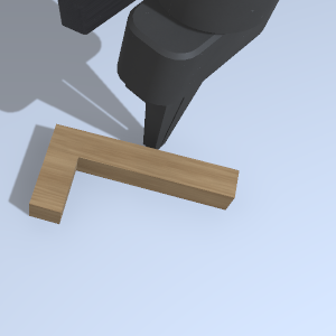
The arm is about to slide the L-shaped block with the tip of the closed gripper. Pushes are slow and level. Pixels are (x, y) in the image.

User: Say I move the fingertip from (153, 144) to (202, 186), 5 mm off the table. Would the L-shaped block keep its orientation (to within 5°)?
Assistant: No
